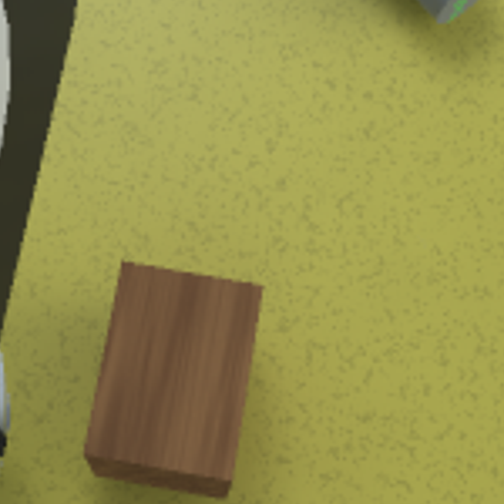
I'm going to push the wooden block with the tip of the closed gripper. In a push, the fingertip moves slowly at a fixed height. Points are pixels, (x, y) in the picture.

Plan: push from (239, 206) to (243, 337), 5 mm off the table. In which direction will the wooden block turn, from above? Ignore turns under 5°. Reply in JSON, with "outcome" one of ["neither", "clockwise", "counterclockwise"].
{"outcome": "clockwise"}
